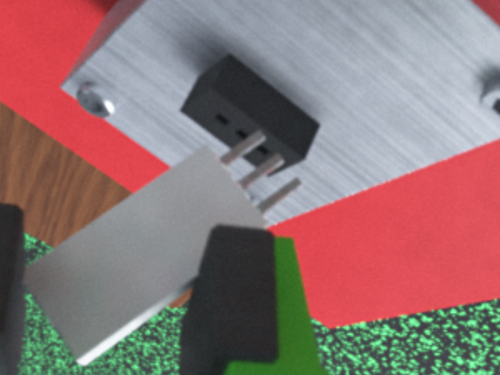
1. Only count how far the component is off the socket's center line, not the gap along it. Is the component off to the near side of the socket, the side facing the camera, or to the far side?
near
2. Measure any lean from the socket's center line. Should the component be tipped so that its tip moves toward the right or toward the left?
Its tip should move toward the left.
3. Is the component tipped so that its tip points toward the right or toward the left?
Its tip points toward the right.
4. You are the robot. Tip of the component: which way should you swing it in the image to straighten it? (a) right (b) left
b
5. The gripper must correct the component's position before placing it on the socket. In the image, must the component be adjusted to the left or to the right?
To the left
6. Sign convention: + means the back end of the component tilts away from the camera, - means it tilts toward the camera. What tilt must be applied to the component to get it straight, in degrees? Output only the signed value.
-13.9
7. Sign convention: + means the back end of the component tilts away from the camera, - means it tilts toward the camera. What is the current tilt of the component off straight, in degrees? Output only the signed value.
+13.9
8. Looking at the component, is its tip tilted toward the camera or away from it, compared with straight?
toward
